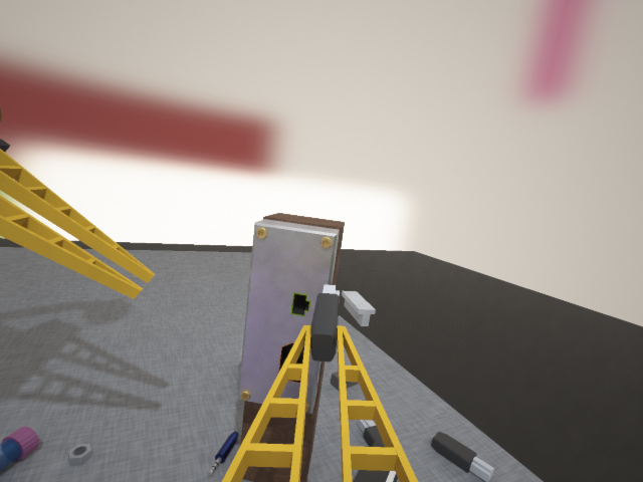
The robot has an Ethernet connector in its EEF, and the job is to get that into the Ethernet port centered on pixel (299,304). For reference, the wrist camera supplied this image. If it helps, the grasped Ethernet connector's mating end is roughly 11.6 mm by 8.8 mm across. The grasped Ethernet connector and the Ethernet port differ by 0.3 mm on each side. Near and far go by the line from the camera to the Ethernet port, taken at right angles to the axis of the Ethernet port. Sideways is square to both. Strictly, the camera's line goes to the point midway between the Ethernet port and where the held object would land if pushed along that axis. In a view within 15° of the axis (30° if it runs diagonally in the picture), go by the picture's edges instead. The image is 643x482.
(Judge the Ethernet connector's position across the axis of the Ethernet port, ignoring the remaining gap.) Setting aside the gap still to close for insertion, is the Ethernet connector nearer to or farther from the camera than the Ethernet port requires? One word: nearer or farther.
nearer

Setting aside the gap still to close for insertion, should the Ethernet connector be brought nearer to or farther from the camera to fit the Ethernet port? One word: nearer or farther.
farther

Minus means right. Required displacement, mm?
13.8 mm

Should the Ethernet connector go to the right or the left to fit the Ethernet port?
It should go to the left.

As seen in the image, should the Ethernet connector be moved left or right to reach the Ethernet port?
Left

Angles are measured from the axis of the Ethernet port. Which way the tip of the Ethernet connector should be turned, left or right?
It should be turned to the right.

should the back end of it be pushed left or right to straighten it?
left

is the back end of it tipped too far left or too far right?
right

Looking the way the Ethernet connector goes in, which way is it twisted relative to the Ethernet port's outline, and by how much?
Counterclockwise, 5°

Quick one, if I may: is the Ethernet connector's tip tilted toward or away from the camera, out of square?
Toward
